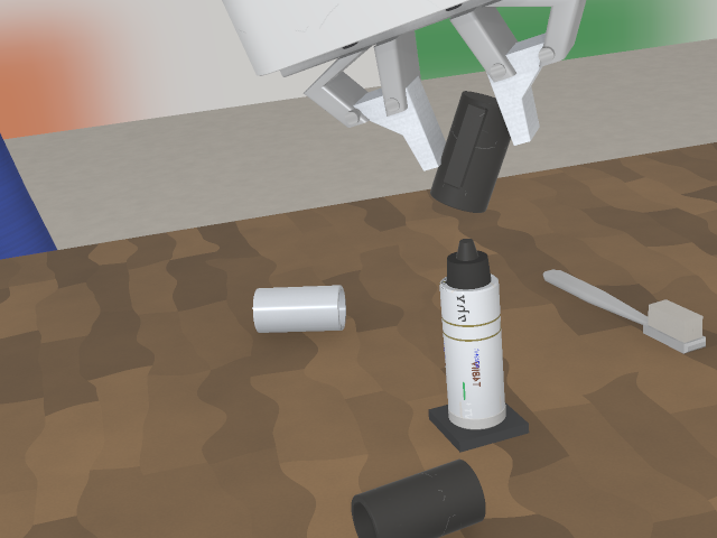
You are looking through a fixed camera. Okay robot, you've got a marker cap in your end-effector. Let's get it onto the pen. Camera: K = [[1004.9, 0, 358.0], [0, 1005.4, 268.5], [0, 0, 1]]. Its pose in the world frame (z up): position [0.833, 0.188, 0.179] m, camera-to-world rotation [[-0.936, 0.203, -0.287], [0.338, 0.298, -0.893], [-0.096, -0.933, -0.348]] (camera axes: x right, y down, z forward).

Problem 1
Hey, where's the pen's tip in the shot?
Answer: (466, 240)
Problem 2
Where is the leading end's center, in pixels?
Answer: (457, 201)
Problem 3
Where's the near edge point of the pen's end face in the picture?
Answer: (466, 242)
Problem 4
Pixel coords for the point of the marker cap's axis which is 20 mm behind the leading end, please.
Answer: (477, 143)
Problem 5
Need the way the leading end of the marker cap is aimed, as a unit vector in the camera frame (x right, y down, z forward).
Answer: [-0.27, 0.90, 0.33]
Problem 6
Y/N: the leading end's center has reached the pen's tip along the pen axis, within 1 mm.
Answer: No
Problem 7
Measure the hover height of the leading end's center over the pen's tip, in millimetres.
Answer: 13.3
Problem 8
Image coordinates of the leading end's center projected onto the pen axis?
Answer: (463, 201)
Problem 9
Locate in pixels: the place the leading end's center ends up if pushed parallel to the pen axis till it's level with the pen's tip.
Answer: (460, 240)
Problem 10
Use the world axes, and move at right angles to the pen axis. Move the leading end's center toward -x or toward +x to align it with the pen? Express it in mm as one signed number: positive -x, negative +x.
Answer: 1.5
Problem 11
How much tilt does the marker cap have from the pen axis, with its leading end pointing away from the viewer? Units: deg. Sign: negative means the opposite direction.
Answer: -2
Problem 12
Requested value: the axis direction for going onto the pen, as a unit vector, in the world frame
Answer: [0.00, 0.00, -1.00]
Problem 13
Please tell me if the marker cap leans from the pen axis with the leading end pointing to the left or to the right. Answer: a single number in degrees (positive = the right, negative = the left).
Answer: -21
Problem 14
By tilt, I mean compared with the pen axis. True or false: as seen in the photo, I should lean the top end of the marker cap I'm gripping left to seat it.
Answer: True
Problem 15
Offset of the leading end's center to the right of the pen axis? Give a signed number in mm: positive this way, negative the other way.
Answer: -2.0
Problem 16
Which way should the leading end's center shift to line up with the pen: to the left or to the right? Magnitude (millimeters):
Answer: 2.0 mm right
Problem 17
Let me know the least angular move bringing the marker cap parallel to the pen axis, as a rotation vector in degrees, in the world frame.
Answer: [7, 20, 0]
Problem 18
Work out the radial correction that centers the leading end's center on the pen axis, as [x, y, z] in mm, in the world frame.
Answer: [-1.5, 1.4, 0.0]
